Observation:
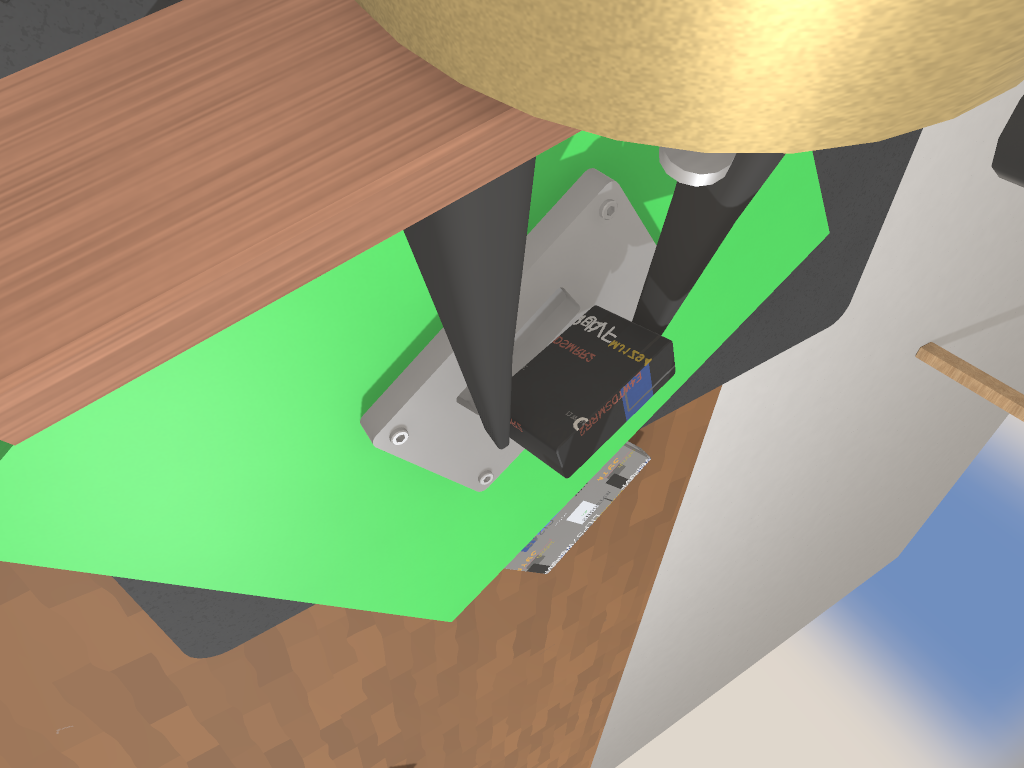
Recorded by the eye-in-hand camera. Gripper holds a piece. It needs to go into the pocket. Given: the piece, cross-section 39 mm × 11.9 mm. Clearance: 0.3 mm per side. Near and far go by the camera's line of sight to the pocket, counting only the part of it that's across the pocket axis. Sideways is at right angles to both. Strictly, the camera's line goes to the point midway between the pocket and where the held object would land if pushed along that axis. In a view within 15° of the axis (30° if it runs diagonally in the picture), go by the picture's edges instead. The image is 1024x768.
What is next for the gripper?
Tilt the piece's back end 11 degrees left, pivoting on its leading end. Twist it 23 degrees counterclockwise, as seen from its back end. Move the piece 2.9 mm left. Then guide it straight in.
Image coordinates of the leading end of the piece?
(547, 365)
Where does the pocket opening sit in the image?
(519, 353)
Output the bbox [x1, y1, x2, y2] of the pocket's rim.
[453, 285, 582, 416]
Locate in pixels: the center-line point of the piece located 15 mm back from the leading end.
(591, 391)
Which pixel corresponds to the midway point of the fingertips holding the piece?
(570, 388)
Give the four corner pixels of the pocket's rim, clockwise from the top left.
(560, 285), (582, 308), (480, 416), (453, 400)
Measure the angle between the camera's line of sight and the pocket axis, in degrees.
50
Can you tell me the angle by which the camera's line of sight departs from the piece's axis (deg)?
53
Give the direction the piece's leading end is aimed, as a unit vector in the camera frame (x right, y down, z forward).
[-0.66, -0.42, 0.62]
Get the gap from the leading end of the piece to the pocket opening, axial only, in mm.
9.5
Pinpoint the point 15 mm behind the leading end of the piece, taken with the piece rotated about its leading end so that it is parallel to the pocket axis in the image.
(583, 401)
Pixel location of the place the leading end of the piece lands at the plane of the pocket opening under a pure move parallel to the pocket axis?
(526, 345)
